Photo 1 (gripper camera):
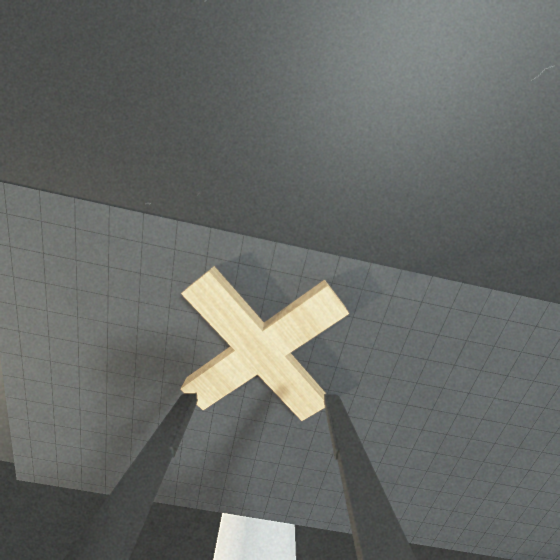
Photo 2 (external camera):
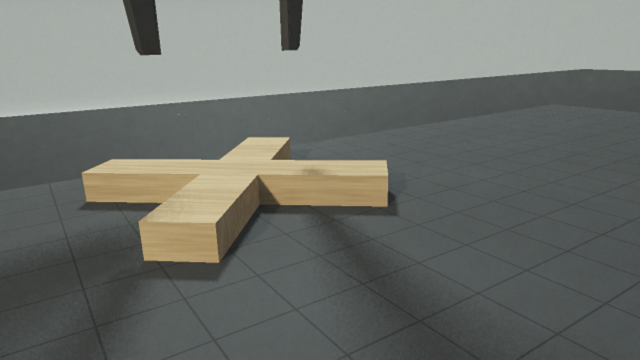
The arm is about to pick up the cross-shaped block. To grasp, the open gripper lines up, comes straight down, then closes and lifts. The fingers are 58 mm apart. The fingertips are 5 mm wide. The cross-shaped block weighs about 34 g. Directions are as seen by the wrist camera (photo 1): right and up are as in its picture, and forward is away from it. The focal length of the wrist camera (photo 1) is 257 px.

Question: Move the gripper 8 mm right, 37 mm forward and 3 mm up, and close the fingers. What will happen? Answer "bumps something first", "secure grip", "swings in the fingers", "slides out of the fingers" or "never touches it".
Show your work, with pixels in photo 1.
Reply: Open fingertips: (230, 363) and (326, 364)
Their height above the table: 19 mm
Way in: clear.
Between the pads: nothing. They close 8 mm short of it.
Answer: never touches it

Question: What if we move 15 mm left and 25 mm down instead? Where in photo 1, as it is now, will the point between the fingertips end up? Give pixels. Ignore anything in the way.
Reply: (227, 450)

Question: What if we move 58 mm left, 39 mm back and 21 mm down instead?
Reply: (63, 522)

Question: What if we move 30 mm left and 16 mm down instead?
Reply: (195, 433)

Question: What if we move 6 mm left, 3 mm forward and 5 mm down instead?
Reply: (249, 405)

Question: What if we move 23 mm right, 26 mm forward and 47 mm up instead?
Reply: (305, 292)

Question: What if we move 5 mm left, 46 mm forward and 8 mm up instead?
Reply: (258, 352)

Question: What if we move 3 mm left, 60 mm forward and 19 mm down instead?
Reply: (262, 385)
